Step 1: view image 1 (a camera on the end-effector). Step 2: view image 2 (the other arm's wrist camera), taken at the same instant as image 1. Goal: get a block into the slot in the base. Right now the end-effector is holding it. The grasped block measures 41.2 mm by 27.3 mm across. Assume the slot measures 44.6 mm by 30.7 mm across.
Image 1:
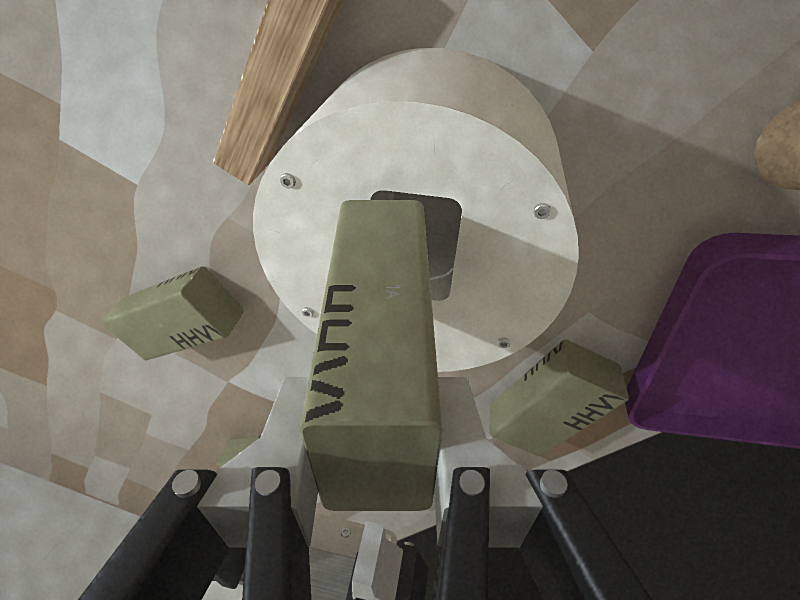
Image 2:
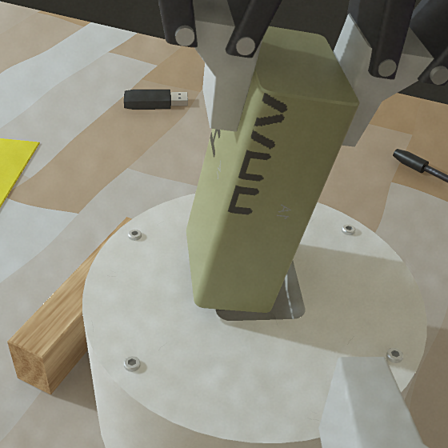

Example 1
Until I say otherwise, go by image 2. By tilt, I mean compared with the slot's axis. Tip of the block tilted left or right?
Left

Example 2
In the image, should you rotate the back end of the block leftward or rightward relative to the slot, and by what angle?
Leftward, 10.5°

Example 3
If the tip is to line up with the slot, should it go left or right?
right

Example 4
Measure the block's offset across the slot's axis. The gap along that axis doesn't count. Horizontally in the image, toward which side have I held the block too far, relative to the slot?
The left.

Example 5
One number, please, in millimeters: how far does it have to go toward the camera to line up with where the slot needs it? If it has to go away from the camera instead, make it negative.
-1.6 mm

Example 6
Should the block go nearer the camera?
No

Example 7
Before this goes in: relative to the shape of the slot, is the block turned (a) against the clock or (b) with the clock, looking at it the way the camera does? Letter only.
a

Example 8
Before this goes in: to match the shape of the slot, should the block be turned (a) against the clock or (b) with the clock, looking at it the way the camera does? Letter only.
b
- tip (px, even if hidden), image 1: (383, 250)
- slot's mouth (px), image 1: (412, 250)
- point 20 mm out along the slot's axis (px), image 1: (402, 286)
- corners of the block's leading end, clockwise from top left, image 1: (341, 200), (422, 200), (418, 292), (350, 292)
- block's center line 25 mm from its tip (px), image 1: (381, 298)
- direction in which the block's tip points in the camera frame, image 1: [0.00, -0.68, 0.73]
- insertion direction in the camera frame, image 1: [0.18, -0.66, 0.73]
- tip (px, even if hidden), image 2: (226, 267)
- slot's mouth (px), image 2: (253, 273)
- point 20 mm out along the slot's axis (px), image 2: (258, 231)
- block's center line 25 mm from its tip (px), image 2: (244, 215)
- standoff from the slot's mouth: 2.8 mm
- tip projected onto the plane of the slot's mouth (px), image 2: (226, 273)
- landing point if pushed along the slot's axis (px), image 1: (385, 246)
